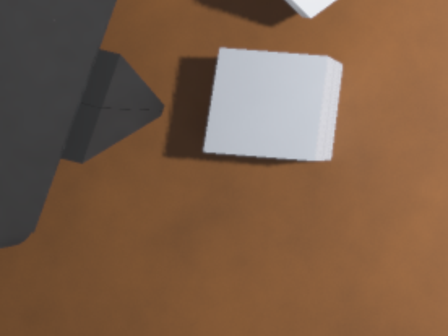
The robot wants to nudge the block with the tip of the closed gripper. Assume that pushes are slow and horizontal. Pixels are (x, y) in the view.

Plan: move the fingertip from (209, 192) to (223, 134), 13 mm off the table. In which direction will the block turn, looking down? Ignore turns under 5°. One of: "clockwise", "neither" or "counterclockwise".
clockwise
